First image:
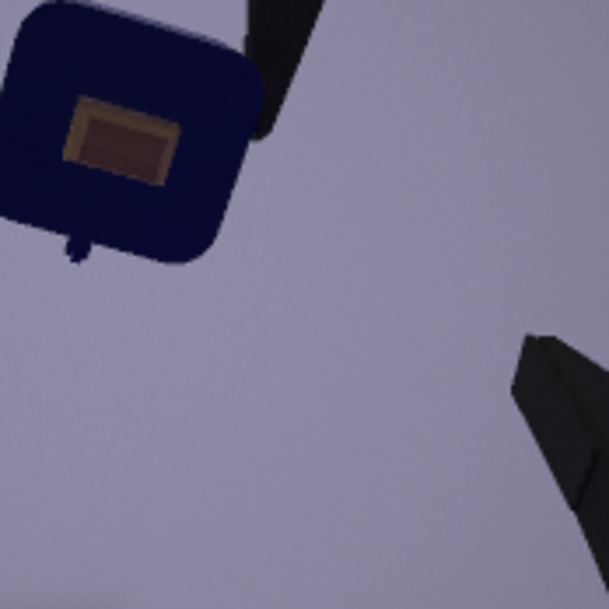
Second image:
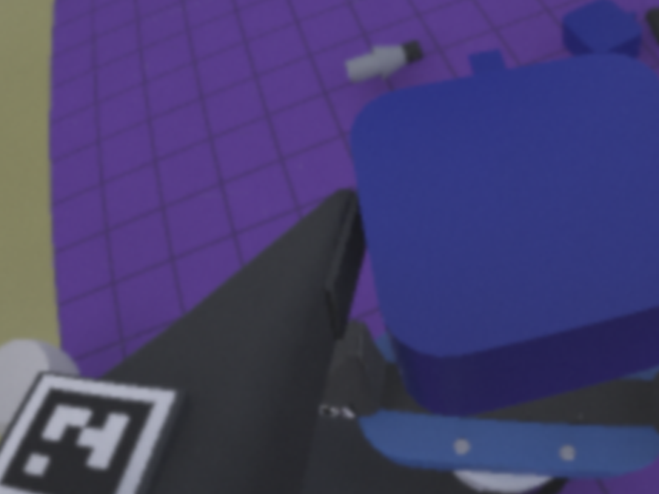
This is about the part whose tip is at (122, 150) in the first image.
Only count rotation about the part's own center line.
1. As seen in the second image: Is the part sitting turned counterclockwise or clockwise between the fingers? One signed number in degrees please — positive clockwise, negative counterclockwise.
-15
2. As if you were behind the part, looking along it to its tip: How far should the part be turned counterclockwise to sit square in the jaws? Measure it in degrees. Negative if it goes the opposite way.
-15
